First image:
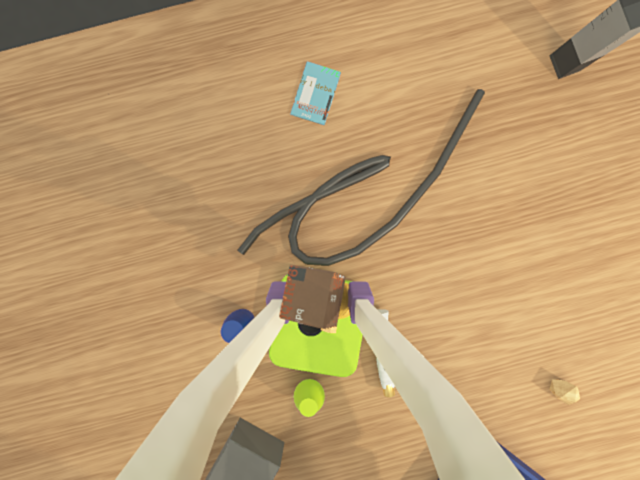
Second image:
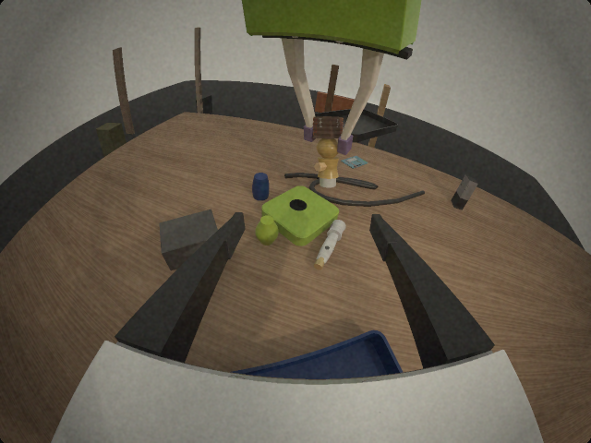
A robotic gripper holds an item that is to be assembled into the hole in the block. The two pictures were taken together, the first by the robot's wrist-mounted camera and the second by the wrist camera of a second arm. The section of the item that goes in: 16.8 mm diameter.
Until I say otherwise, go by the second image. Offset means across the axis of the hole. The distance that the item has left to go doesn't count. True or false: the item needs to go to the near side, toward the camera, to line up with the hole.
True
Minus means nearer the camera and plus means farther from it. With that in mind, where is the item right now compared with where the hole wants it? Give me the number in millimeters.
+10.3 mm
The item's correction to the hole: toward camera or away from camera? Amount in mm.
Toward camera, 10.3 mm.
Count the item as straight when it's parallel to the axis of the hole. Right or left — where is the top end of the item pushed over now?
It is pushed over to the left.
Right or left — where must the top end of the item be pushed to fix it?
It must be pushed to the right.
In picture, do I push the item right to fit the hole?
No
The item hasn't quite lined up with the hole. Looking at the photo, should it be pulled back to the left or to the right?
It should be pulled back to the left.
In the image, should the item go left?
Yes
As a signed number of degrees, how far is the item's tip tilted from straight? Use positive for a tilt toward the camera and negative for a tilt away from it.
+18°
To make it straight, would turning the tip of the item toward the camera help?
No
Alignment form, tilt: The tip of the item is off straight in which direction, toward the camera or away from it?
The tip is off straight by 18° toward the camera.
